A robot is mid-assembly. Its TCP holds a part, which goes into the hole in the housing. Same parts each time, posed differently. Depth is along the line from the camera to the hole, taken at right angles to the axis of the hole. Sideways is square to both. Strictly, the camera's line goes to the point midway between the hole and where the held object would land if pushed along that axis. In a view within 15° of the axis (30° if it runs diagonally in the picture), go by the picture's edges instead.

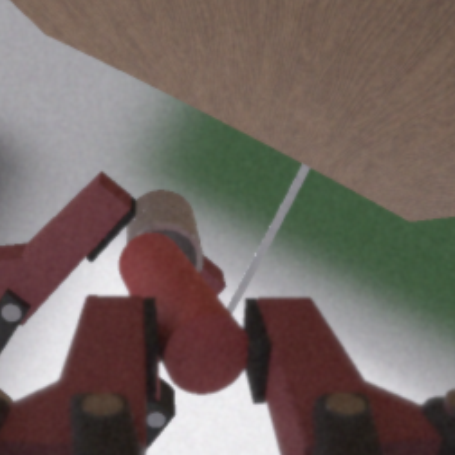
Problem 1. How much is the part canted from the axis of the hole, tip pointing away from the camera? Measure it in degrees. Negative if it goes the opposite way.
4
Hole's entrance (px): x=164, y=260

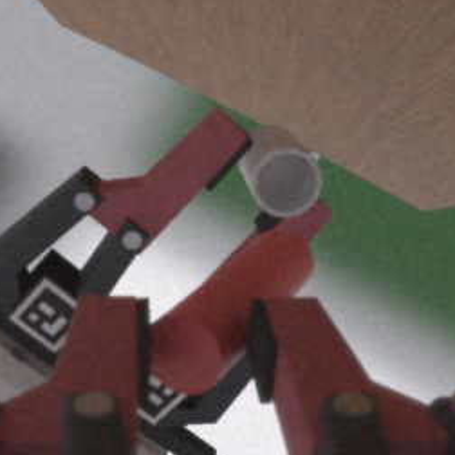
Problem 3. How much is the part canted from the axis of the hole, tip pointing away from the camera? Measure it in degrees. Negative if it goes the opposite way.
17
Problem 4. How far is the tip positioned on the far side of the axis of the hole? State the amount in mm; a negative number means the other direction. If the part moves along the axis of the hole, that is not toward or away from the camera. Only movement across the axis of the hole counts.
6.6
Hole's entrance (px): x=287, y=183

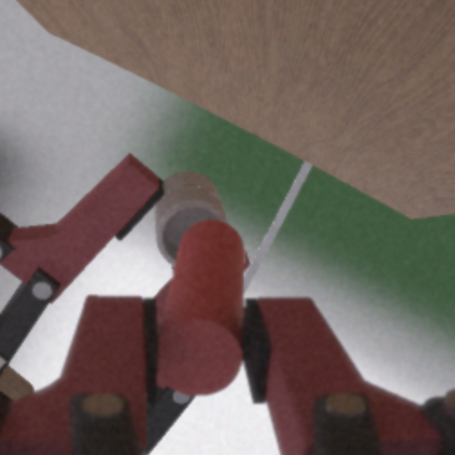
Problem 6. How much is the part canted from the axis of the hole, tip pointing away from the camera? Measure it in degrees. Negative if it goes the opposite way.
2
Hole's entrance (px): x=193, y=236
